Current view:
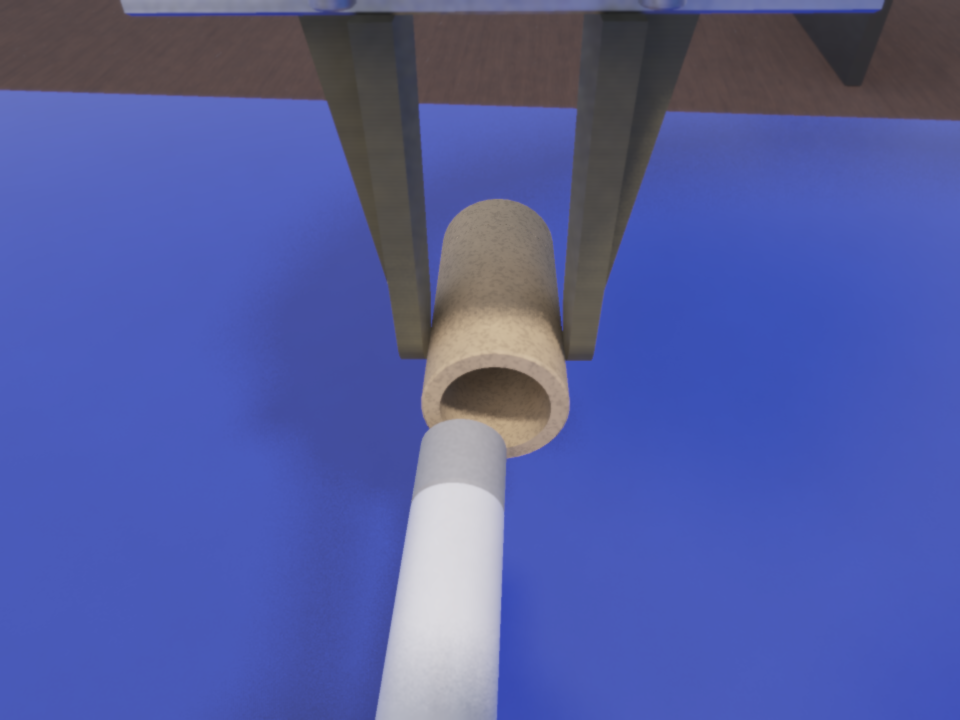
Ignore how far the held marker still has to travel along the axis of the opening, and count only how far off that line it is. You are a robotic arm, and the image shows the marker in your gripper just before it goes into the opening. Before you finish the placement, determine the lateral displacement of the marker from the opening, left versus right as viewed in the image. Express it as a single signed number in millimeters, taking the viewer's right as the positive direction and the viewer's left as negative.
-5 mm
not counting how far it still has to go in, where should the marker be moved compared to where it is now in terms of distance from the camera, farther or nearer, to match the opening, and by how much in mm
nearer, 7 mm
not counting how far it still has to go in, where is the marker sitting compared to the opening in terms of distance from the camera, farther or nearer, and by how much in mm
farther, 7 mm
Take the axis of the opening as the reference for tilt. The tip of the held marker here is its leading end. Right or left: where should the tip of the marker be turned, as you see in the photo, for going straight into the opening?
left
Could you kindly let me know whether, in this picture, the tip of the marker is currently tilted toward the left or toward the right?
The tip is tilted toward the right.
